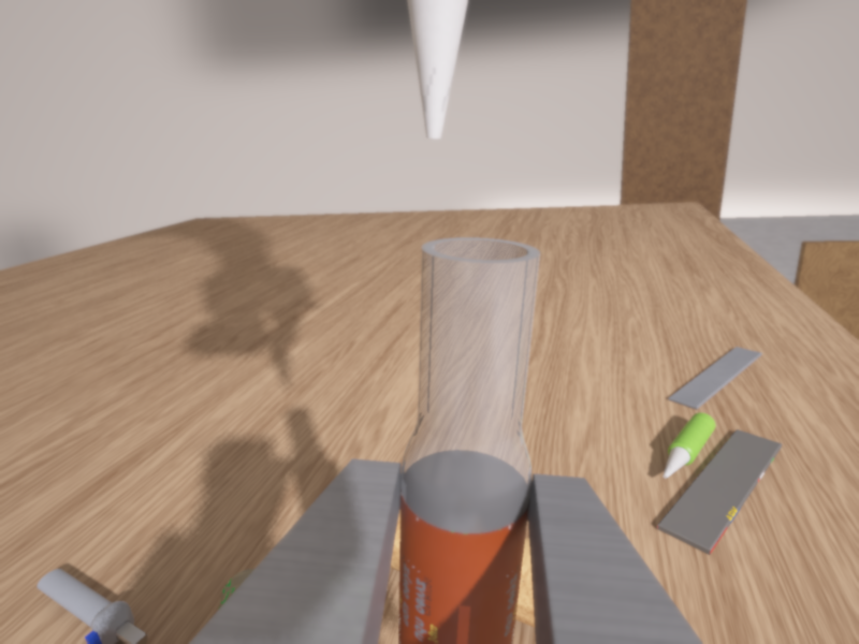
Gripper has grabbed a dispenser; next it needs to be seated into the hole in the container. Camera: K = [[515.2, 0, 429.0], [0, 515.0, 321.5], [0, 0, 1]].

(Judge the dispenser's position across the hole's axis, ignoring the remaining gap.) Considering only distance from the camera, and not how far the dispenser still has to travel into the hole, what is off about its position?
It is too far from the camera
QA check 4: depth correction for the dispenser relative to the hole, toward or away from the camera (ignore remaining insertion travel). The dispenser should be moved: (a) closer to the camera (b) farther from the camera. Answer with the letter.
a
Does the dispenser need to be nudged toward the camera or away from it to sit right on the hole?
Toward it
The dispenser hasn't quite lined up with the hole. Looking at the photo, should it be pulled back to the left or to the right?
It should be pulled back to the right.
